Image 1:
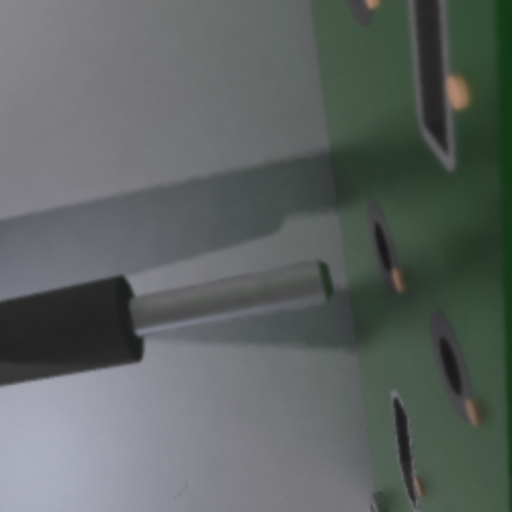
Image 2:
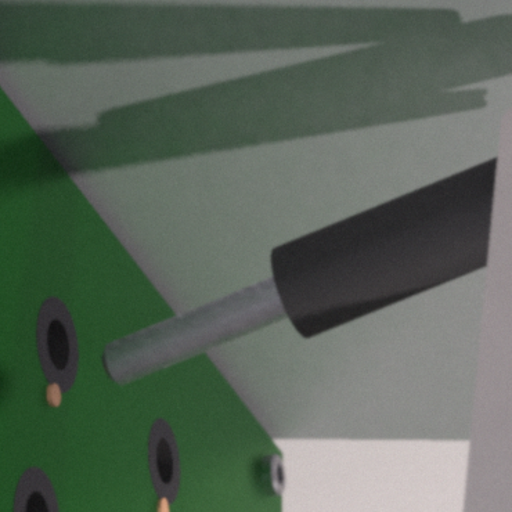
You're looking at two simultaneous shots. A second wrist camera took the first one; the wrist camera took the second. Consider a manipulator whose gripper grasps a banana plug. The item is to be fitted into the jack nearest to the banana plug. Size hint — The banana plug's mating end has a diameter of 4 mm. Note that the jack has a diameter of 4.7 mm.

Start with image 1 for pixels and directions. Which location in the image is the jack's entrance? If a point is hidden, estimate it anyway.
[383, 246]

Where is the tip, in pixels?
[330, 279]

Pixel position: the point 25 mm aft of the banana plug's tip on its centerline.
[61, 331]

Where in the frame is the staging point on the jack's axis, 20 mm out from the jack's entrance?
[157, 298]

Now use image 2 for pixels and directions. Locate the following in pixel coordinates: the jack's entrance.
[57, 344]

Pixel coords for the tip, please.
[109, 366]

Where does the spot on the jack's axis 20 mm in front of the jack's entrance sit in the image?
[266, 304]

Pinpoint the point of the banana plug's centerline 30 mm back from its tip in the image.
[413, 243]

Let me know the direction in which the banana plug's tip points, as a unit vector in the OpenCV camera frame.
[-0.92, 0.38, 0.04]

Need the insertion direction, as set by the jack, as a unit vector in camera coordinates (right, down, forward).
[-0.98, 0.20, 0.09]

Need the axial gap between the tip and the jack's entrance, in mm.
5.2 mm

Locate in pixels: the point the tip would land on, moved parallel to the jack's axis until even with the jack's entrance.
[54, 377]

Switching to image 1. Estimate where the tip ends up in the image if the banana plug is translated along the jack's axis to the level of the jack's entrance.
[394, 265]

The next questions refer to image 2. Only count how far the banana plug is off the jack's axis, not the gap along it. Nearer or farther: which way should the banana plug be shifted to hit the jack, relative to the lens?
Farther

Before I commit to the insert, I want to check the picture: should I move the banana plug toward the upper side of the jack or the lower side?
Move it toward the upper side in the picture.

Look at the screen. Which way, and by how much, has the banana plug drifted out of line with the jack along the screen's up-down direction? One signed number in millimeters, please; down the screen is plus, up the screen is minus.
+2.8 mm

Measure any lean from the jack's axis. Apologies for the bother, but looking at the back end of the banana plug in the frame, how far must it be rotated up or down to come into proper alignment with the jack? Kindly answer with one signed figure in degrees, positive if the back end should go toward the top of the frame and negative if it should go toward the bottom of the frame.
-11°

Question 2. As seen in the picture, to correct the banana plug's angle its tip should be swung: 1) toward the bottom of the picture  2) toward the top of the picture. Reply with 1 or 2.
2

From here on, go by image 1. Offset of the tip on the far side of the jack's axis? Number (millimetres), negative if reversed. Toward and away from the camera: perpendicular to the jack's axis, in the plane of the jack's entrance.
-2.7

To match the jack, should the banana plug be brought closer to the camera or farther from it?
Farther

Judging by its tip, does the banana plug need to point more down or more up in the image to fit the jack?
up

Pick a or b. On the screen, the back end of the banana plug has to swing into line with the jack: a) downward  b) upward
a
